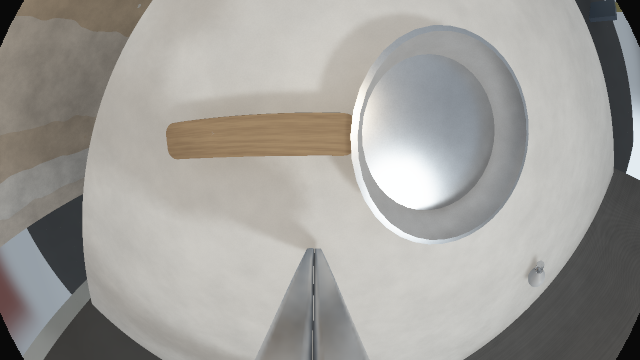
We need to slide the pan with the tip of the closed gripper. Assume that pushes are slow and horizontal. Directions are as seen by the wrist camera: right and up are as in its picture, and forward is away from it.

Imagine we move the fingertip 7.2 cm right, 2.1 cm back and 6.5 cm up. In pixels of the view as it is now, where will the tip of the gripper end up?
(419, 164)

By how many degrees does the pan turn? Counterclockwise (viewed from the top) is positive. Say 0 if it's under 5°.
13
